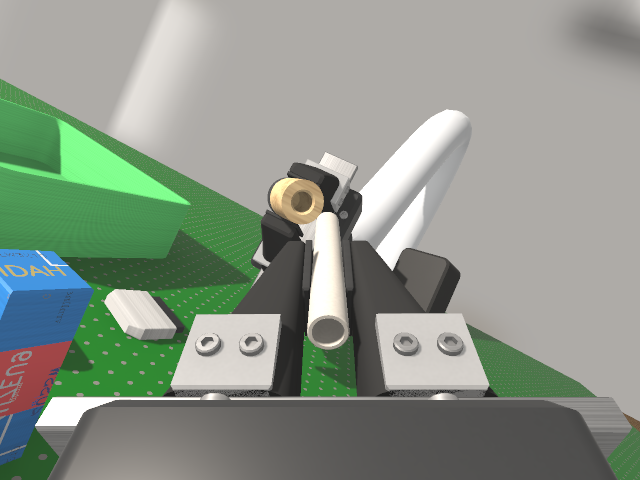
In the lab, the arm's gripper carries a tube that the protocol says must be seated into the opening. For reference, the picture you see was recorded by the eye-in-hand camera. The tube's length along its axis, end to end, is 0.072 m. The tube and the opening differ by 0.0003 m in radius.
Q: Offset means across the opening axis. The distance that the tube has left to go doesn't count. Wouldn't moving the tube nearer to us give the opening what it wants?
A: Yes

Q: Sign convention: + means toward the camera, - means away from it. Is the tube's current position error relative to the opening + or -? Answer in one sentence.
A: The error is -.

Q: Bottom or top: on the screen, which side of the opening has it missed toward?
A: bottom

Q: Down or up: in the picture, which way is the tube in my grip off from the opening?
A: down

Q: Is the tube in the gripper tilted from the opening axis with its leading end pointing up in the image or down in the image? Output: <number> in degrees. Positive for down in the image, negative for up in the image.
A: -16

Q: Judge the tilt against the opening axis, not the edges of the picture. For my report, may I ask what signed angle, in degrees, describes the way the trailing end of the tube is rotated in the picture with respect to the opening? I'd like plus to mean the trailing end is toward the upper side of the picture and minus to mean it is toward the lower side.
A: -16°

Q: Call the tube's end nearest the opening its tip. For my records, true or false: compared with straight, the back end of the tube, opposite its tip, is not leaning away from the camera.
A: True

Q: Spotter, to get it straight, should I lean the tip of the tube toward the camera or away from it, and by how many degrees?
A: Toward the camera, 19°

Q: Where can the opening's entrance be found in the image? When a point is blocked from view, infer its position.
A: (303, 202)

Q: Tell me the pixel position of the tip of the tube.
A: (327, 222)

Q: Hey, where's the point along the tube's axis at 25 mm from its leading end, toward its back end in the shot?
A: (327, 247)

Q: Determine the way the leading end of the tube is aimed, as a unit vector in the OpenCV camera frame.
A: [0.02, -0.34, 0.94]

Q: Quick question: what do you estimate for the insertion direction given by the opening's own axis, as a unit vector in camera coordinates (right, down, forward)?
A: [-0.38, -0.18, 0.91]

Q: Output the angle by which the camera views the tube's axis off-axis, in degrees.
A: 18

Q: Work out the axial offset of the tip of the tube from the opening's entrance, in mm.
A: 24.9

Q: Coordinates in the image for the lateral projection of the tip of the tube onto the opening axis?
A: (325, 208)

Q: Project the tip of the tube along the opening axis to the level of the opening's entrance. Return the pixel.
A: (304, 214)
